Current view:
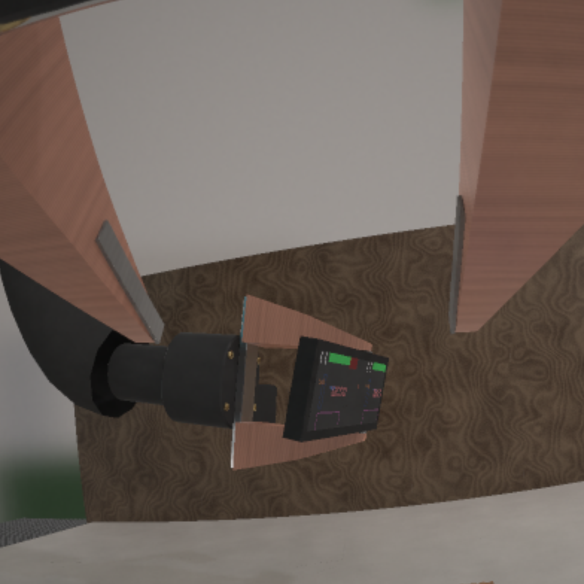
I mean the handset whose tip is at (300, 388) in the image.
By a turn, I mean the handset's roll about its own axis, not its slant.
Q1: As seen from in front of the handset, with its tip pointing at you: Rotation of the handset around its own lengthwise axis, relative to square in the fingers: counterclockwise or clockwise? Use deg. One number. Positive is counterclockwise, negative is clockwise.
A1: -6.8

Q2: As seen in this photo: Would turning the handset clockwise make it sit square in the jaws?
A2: No

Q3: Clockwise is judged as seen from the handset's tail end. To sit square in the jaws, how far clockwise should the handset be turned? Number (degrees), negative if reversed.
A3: 6.8

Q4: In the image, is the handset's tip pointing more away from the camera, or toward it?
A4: Toward
